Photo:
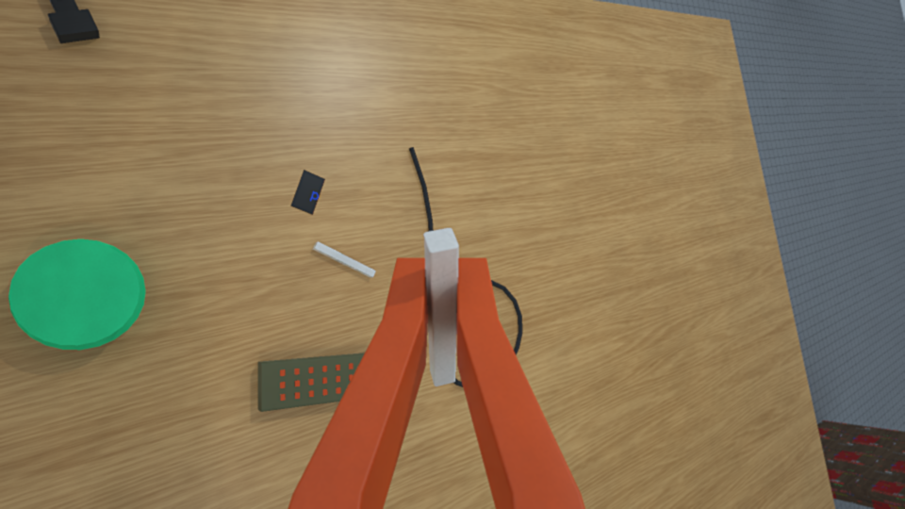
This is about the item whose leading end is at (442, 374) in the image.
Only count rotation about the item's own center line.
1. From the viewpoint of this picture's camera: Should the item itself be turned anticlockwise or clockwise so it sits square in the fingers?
clockwise

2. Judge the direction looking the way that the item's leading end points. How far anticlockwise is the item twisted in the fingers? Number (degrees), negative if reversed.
16

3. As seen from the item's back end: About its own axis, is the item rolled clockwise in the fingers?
no

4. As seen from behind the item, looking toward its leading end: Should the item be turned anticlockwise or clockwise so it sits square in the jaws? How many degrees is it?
16° clockwise
